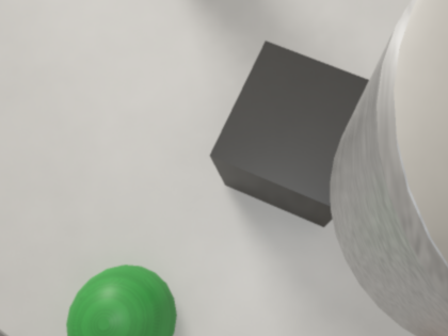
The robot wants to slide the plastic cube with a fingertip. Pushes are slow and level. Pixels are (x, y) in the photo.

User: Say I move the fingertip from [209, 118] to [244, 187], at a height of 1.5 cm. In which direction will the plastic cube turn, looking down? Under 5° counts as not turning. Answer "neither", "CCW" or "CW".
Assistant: CCW
